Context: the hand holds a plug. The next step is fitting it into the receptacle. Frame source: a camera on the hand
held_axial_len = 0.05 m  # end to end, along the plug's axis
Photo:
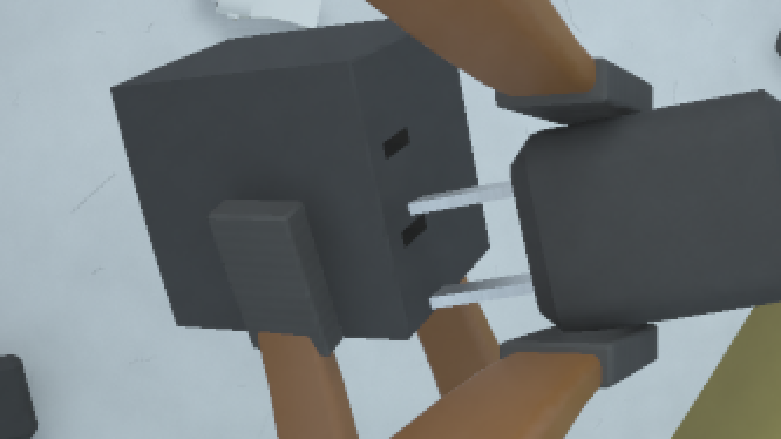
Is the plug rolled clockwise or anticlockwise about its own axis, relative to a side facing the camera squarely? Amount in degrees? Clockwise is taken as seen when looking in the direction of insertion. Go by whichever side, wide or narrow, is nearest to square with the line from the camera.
Anticlockwise, 9°

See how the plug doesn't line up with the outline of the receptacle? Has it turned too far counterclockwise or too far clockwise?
clockwise

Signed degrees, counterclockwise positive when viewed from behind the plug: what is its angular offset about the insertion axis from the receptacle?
-11

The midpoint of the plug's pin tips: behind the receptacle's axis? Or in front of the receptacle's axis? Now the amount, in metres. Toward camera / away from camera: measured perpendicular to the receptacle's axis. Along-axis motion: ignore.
In front, 0.0010 m

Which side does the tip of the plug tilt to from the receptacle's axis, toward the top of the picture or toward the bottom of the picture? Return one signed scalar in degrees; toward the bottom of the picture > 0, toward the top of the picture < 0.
8

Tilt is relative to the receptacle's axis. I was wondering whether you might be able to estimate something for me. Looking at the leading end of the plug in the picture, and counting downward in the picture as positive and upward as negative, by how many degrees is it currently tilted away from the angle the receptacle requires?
+8°

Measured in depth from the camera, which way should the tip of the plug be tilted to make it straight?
Away from the camera

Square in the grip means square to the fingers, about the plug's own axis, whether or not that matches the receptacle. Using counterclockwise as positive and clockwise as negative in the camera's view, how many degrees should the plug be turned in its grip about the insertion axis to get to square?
-11°

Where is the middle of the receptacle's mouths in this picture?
(405,187)

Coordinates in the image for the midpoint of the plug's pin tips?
(425,251)

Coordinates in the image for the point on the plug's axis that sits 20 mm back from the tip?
(569,228)

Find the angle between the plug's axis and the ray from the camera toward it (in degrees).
69°

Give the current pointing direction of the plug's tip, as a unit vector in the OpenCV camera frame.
[-0.97, 0.17, 0.18]

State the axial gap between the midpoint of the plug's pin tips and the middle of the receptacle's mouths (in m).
0.0034 m

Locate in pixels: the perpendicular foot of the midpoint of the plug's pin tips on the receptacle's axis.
(427,186)

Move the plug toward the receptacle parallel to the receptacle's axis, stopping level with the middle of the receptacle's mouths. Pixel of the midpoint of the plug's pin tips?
(403,251)
